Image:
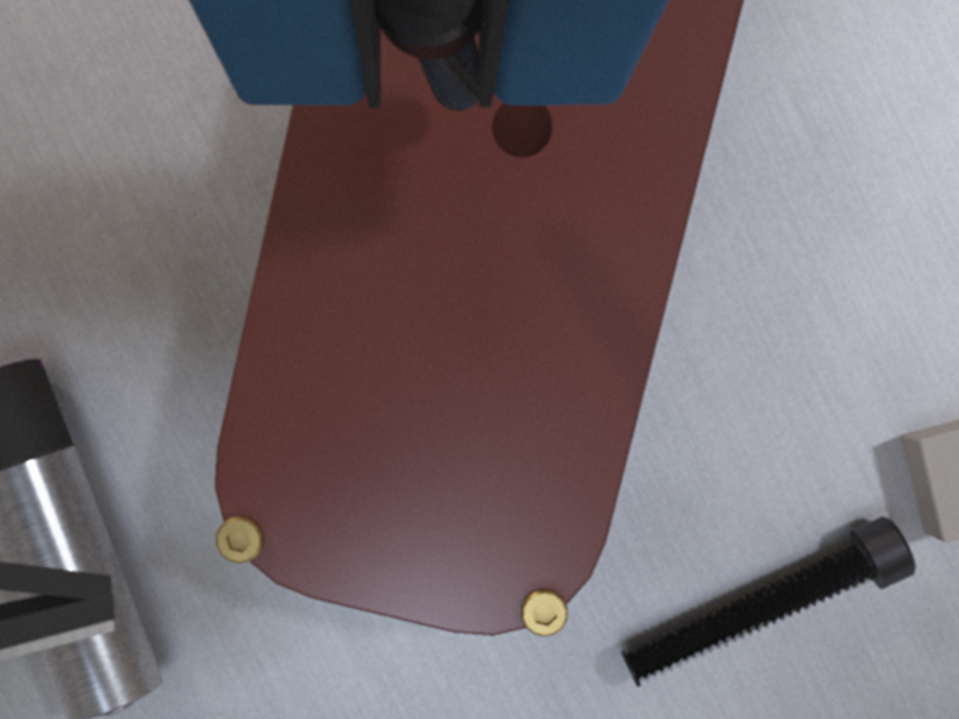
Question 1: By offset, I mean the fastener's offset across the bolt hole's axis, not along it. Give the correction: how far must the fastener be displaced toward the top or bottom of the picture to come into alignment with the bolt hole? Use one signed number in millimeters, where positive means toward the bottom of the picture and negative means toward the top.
+2.9 mm
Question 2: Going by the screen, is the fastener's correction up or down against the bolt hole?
The correction is down on the screen.
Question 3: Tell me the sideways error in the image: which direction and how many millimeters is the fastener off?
Left, 7.5 mm
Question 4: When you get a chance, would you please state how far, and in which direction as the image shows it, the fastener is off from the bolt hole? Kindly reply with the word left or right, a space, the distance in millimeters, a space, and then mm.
left 7.5 mm
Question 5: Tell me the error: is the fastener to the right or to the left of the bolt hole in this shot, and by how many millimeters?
To the left, 7.5 millimeters
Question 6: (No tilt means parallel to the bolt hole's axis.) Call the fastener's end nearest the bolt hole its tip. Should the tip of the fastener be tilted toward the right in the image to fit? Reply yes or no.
no
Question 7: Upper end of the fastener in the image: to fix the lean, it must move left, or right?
right
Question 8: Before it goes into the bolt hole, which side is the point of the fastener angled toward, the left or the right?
It's angled toward the right.
